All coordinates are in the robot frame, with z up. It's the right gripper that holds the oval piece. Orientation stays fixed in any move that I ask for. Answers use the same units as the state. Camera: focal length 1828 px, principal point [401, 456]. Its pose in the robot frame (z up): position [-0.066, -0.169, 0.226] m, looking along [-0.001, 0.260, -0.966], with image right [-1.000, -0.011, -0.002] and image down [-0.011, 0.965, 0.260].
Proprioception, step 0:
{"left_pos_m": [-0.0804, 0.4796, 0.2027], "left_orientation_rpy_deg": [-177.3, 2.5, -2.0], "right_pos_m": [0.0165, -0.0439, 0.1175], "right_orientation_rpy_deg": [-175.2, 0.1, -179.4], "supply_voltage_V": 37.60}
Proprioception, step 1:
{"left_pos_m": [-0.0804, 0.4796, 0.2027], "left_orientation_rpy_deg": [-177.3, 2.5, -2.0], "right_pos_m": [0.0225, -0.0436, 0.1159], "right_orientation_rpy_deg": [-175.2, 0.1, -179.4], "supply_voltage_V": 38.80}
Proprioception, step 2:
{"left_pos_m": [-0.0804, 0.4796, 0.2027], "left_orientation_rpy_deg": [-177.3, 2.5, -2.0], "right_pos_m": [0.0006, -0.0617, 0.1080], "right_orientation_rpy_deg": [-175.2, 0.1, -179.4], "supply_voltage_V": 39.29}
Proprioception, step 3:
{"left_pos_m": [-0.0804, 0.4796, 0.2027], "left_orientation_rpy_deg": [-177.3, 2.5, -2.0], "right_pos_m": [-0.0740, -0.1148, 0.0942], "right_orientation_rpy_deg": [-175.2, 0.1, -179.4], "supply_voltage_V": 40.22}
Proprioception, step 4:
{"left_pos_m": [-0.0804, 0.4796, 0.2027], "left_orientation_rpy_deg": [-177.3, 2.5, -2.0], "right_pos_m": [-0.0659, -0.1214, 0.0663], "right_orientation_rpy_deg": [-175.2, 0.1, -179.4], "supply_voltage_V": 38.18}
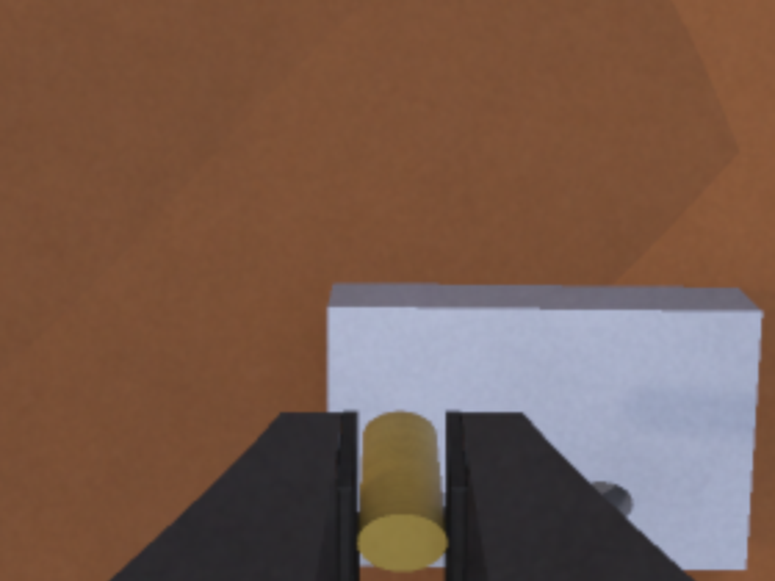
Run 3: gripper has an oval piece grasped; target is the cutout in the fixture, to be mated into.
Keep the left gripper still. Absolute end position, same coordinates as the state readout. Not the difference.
[-0.0804, 0.4796, 0.2027]

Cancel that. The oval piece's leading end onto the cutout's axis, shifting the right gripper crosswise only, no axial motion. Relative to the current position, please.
[-0.0240, 0.0141, 0.0000]
